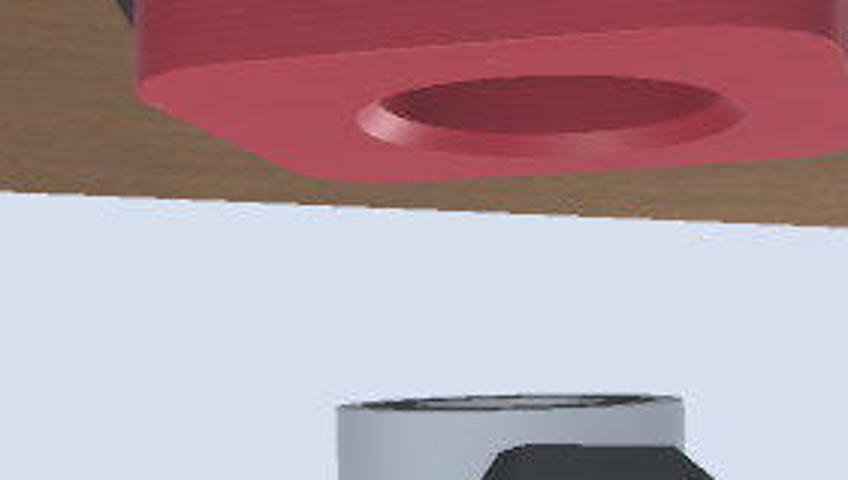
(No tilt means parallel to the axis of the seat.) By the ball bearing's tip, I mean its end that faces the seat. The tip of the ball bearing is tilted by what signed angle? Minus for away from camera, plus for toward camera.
+6.1°
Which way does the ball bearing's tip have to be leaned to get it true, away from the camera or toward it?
Away
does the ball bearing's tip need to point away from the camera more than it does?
yes
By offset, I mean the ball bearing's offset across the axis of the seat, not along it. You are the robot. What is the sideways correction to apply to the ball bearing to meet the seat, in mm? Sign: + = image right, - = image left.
+2.3 mm
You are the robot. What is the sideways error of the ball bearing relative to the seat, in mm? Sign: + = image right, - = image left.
-2.3 mm
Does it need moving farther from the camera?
Yes.
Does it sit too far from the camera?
No.
